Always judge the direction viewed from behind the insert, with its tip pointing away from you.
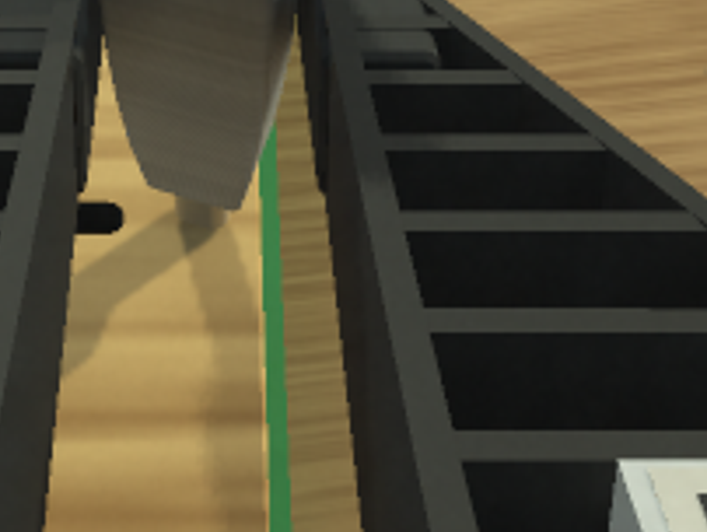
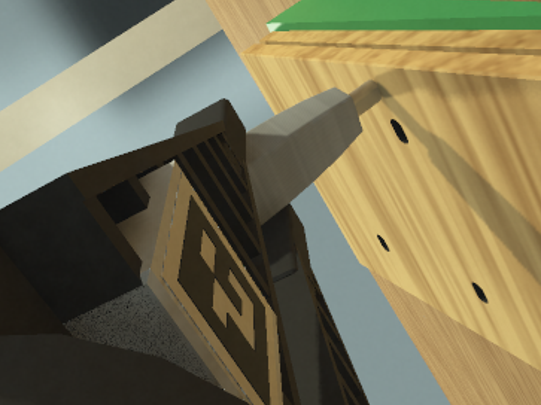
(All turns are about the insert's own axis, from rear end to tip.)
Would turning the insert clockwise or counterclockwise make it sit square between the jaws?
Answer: Counterclockwise
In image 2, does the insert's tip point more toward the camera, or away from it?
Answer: Away
